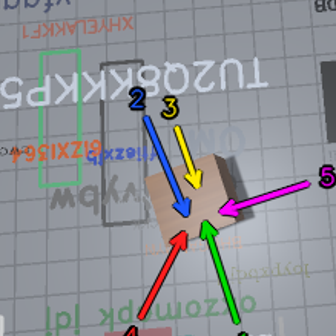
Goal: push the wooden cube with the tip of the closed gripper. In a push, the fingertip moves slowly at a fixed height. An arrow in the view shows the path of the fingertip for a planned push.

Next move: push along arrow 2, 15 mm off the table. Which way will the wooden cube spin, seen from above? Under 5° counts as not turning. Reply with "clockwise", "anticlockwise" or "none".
anticlockwise
